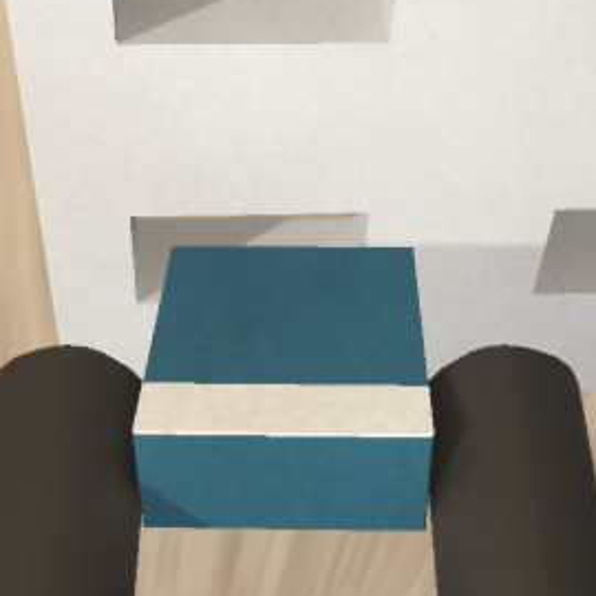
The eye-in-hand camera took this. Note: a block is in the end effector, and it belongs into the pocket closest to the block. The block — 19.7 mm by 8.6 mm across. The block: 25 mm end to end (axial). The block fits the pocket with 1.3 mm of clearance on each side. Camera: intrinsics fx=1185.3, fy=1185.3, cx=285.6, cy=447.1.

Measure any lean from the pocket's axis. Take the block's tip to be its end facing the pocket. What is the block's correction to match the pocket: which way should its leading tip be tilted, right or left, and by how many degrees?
Left, 5 degrees
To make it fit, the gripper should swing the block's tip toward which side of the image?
Left
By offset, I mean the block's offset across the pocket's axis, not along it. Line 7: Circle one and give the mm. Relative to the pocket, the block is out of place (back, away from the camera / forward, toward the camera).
Forward, toward the camera, 9 mm
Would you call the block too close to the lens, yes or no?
Yes
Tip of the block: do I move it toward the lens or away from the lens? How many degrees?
Toward the lens, 13°
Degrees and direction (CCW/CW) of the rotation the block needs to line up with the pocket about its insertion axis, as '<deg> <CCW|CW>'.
2 CW
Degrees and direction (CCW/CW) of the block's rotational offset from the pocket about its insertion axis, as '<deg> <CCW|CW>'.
2 CCW
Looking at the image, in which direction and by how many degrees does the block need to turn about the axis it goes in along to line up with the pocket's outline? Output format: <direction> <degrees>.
clockwise 2
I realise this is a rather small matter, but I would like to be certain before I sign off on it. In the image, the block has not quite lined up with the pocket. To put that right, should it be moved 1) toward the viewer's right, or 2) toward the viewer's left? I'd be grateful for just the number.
2
